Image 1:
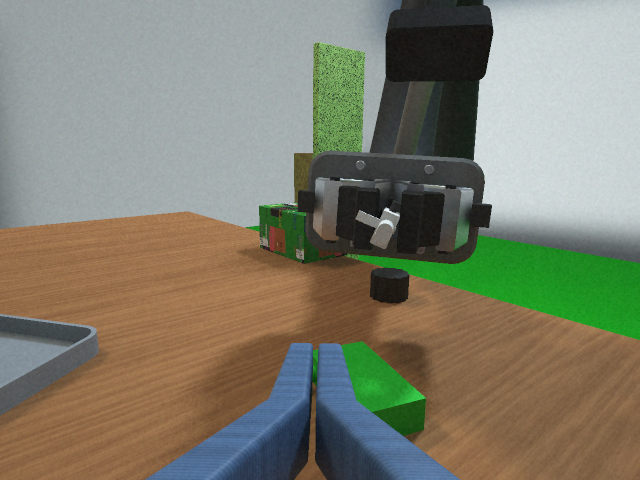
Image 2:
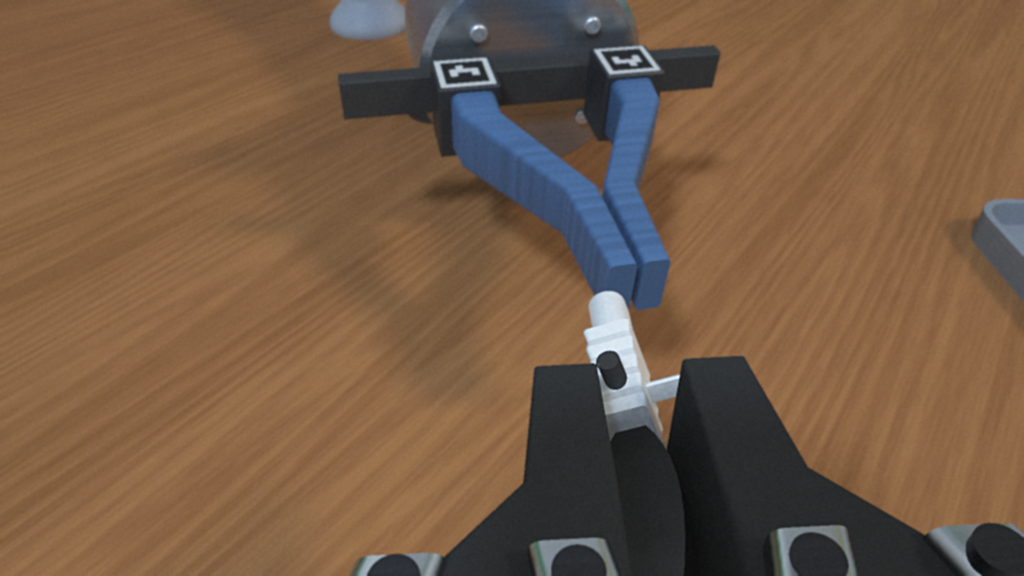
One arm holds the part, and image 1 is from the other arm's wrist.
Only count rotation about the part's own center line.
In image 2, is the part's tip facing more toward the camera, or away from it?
Away
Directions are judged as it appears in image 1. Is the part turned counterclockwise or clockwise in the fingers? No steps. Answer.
Clockwise
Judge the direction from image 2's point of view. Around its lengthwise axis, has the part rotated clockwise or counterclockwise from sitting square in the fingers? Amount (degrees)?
Counterclockwise, 19°
